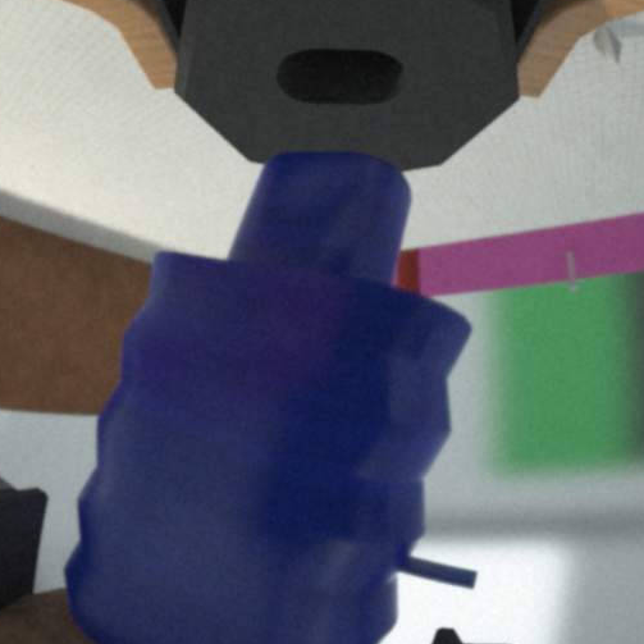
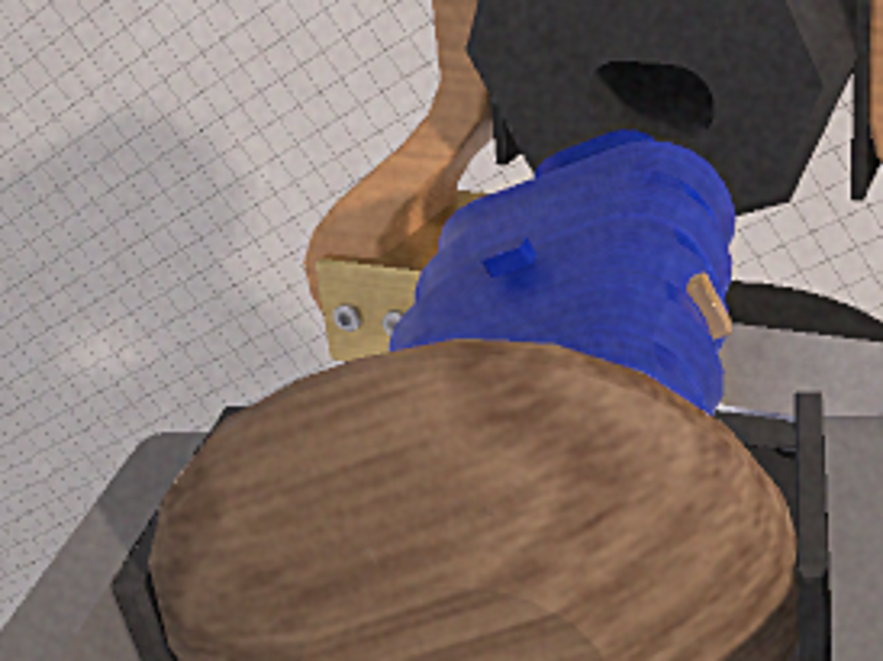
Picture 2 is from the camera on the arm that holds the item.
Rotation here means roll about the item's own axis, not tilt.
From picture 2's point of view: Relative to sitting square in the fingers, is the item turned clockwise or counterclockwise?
counterclockwise
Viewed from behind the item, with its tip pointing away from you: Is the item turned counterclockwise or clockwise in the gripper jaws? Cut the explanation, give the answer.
counterclockwise
